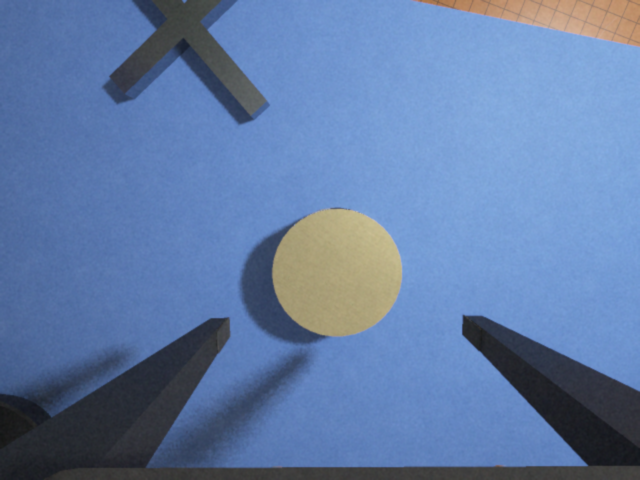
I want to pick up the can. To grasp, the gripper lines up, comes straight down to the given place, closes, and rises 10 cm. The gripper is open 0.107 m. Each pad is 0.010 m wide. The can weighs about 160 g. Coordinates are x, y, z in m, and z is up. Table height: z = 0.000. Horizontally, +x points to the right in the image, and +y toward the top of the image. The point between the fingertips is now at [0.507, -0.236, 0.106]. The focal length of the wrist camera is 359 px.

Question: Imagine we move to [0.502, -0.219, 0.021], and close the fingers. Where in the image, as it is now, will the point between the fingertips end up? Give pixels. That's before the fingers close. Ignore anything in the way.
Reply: [330, 258]

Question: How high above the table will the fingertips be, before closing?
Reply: 0.021 m

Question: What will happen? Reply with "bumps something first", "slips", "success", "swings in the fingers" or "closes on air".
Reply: success

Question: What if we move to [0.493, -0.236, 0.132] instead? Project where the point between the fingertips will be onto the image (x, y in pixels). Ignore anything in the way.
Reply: [312, 349]

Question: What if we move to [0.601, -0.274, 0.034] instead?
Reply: [477, 343]
